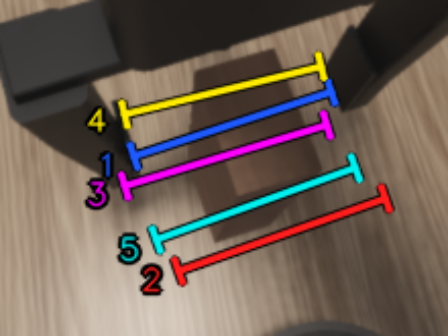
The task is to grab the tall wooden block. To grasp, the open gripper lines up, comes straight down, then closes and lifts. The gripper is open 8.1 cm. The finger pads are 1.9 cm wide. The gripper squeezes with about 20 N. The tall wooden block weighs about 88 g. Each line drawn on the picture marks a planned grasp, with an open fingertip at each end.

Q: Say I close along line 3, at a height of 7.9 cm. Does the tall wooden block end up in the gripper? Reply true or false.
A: true
